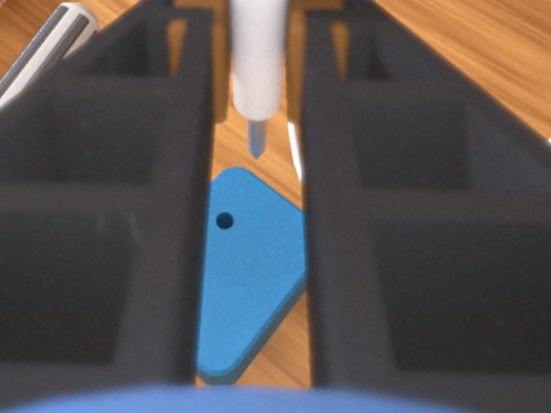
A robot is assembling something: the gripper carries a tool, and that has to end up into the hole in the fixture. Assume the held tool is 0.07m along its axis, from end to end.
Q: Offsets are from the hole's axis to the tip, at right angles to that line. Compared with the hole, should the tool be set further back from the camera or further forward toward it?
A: Further back
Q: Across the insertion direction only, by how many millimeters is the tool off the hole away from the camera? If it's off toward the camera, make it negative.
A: -7.2 mm
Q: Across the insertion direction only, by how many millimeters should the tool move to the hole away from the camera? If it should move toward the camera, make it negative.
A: +7.2 mm
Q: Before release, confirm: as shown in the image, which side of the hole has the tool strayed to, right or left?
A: Right
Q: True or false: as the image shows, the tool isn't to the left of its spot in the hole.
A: True
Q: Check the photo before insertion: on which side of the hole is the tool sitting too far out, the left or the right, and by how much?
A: The right, 7.9 mm
